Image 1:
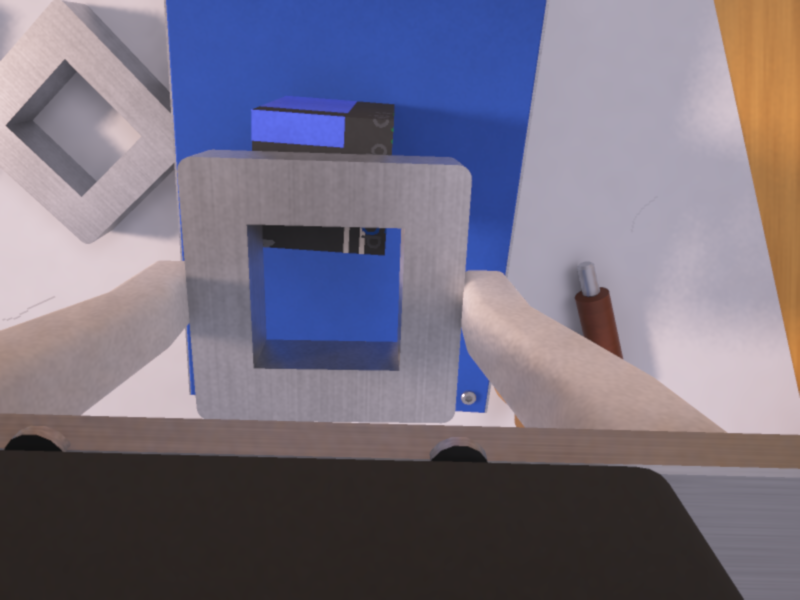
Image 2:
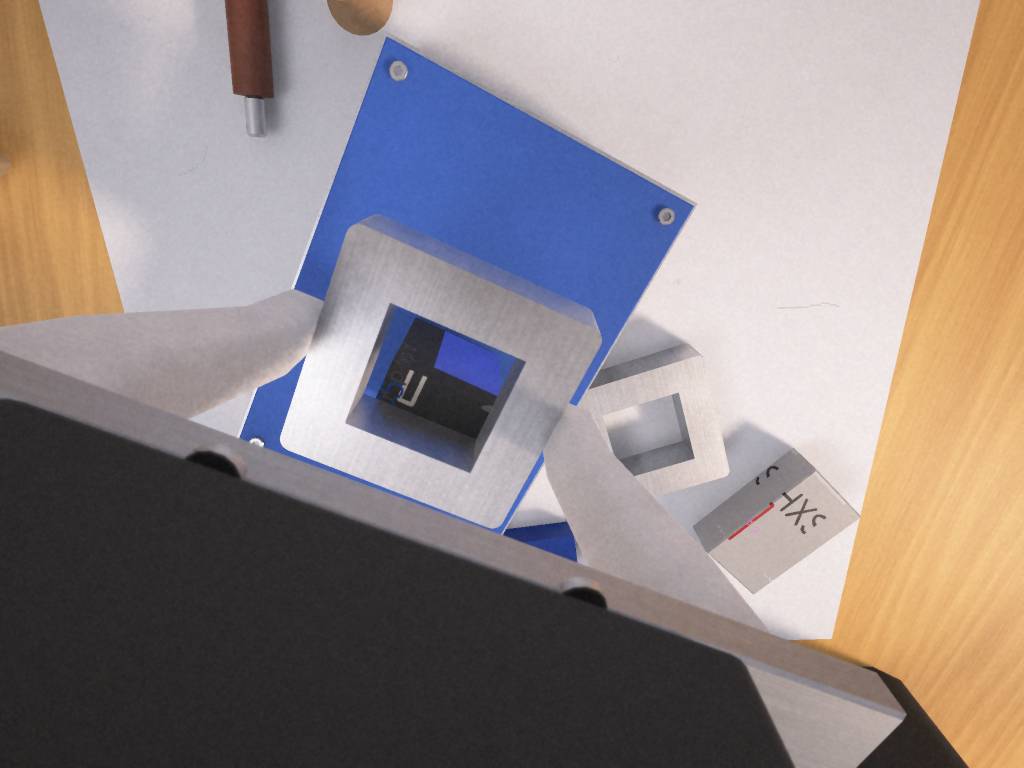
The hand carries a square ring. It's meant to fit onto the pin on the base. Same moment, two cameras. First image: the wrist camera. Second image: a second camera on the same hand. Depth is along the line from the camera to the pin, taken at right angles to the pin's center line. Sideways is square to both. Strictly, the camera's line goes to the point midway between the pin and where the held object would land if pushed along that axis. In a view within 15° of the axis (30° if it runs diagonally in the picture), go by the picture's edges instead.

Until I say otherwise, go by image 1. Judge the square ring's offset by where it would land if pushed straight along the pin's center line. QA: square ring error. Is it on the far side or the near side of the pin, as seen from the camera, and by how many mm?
Far side, 15.7 mm

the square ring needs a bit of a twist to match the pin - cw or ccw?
cw

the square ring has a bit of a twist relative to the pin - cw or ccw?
ccw

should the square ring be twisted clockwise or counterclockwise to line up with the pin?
clockwise

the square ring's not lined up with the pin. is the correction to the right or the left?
to the left

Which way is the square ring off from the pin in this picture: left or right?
right

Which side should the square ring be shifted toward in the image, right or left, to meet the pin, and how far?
Left, 8.2 mm

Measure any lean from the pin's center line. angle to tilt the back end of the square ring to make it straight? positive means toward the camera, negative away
-4°

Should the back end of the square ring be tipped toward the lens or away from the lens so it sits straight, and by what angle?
Away from the lens, 4°

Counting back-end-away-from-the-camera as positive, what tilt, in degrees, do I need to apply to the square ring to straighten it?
4 degrees
